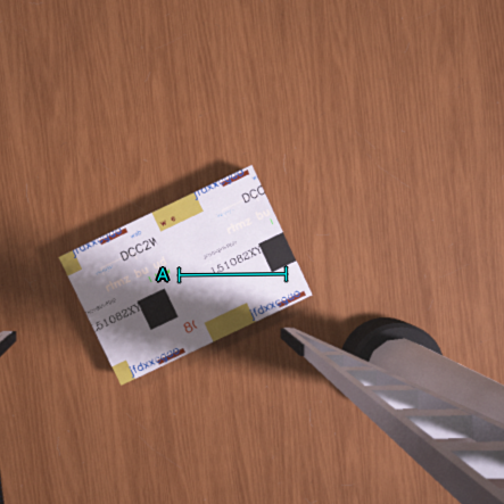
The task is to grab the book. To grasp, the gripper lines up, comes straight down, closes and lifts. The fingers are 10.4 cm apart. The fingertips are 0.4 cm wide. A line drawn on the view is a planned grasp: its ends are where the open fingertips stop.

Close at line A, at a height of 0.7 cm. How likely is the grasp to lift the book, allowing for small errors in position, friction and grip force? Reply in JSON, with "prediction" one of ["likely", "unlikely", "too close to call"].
{"prediction": "unlikely"}
